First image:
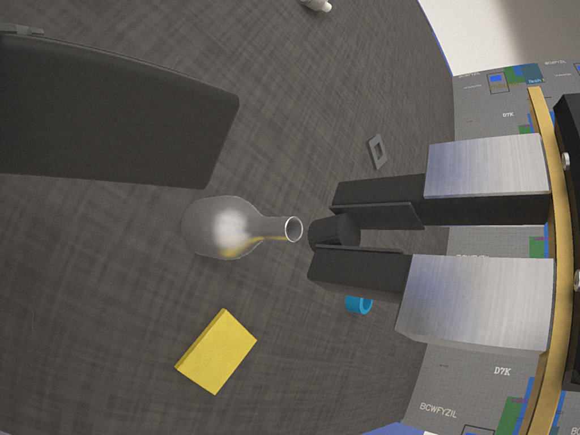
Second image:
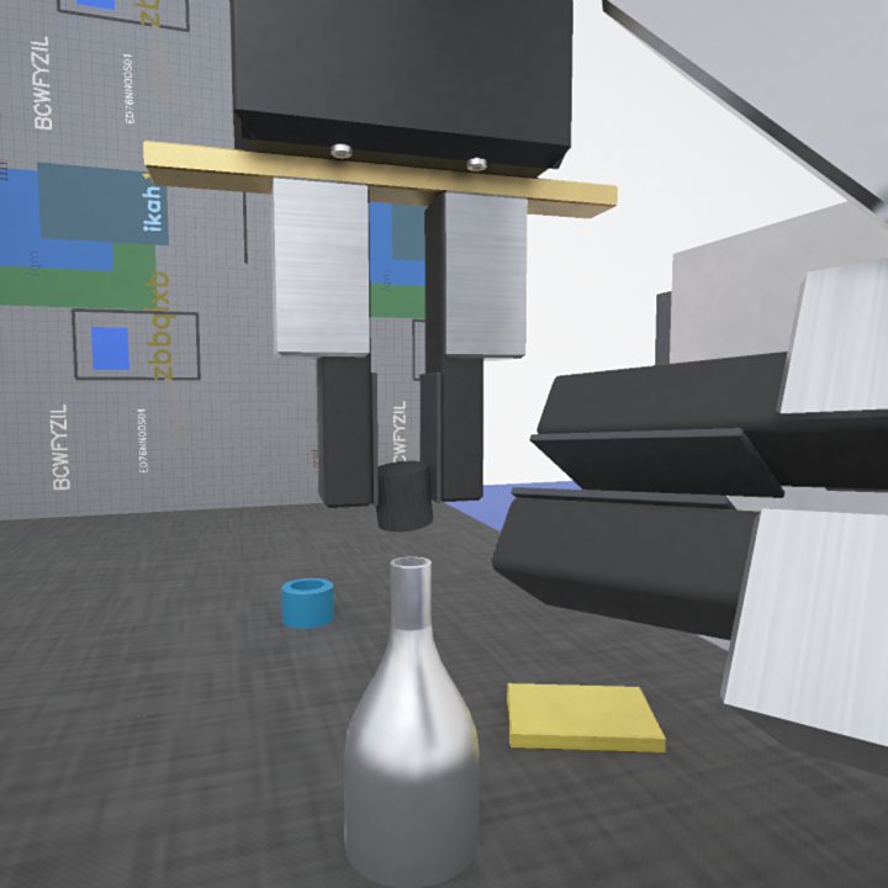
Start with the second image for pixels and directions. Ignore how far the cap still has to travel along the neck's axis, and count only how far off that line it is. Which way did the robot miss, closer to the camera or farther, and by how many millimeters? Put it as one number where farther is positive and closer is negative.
+6.6 mm
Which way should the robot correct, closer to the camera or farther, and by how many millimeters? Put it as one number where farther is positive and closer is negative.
-6.6 mm
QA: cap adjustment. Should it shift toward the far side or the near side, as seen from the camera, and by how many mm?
Near side, 6.6 mm
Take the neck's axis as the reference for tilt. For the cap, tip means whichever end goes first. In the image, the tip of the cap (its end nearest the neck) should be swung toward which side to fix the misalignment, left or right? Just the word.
left
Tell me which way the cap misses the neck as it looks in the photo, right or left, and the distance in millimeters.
Left, 1.3 millimeters
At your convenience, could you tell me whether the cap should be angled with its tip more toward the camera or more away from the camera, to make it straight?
Toward
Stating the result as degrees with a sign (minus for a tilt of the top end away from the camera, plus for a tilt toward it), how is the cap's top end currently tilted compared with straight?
+8°
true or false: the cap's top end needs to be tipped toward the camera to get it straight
false
